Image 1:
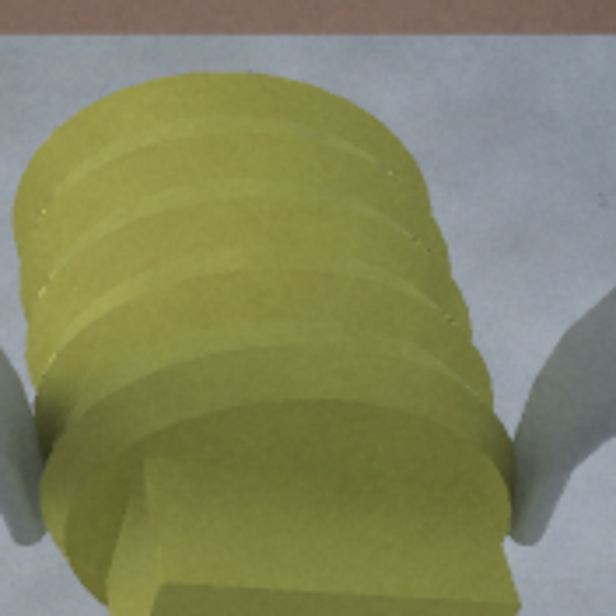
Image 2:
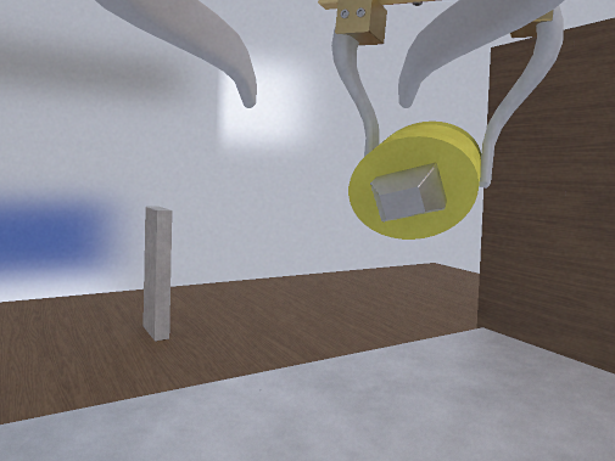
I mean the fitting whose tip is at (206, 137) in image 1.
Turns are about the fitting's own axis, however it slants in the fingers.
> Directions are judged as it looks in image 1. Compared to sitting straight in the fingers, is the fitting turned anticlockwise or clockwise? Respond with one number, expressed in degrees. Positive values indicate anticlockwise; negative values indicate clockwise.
-16
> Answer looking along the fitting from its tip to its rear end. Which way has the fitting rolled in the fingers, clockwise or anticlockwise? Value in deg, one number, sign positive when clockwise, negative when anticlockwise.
-16
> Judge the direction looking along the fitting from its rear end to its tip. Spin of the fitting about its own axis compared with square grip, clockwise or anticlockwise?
clockwise
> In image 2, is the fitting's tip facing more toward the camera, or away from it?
toward
